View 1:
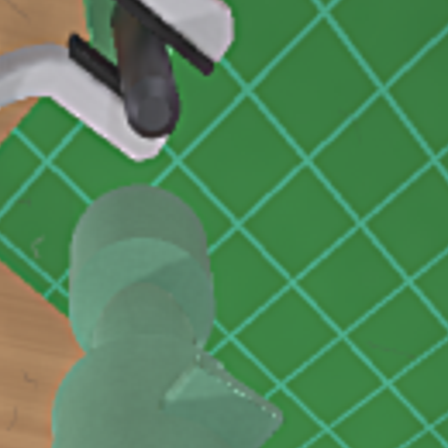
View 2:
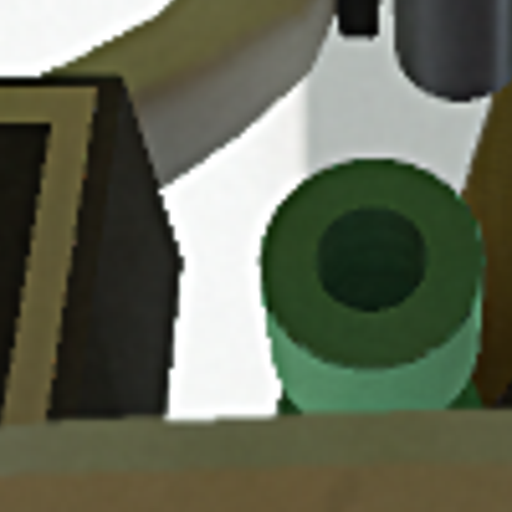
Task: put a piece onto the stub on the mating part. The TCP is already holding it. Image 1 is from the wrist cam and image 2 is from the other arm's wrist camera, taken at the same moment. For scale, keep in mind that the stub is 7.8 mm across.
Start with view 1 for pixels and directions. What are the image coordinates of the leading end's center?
(139, 256)
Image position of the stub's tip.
(153, 113)
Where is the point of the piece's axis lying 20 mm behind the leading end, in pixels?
(143, 340)
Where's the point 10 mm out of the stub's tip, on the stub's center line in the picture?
(160, 144)
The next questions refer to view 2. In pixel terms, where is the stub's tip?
(460, 57)
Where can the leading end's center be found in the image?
(371, 257)
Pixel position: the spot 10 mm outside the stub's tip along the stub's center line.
(460, 133)
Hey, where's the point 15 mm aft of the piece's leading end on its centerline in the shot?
(374, 338)
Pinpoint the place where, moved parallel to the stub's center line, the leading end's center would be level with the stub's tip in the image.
(350, 63)
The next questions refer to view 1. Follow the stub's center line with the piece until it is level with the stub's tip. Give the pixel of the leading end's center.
(124, 154)
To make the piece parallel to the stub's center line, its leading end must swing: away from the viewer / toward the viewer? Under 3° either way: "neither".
neither
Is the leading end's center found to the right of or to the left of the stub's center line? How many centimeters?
left, 0.51 cm
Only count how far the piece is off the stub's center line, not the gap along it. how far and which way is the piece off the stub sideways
5.1 mm left
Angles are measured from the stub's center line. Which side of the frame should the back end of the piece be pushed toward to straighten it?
Right
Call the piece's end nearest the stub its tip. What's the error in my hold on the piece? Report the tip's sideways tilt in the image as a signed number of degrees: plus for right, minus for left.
2.8°
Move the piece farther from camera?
No
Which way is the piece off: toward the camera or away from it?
Away from the camera, 4.3 mm.
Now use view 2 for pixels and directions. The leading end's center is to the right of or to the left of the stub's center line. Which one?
left
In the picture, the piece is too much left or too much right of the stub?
Too much left
